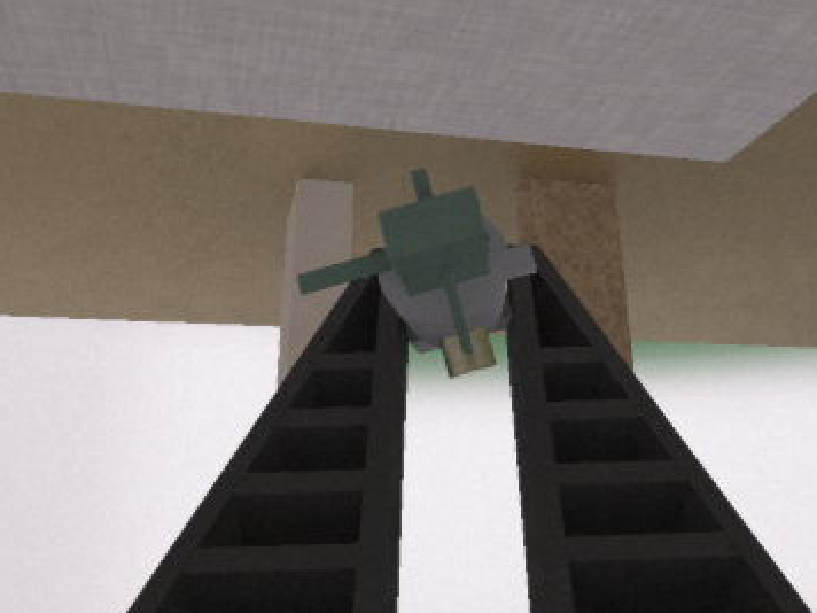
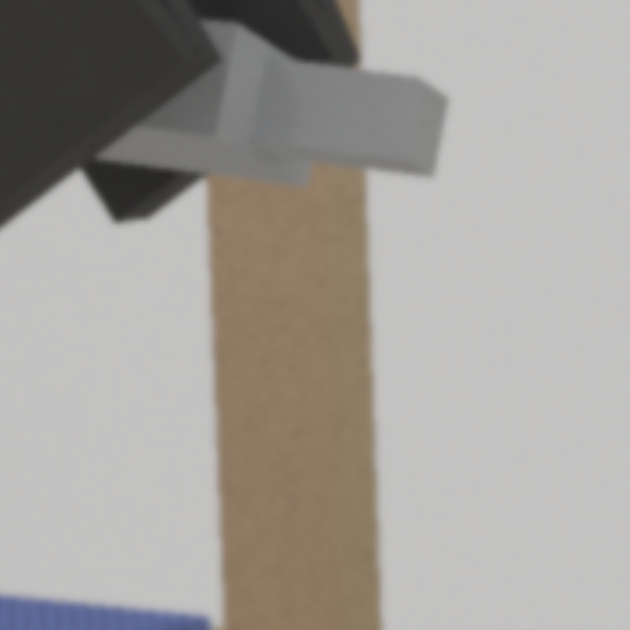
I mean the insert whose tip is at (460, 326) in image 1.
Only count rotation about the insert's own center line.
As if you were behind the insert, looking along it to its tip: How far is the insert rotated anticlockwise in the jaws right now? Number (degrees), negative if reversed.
+14
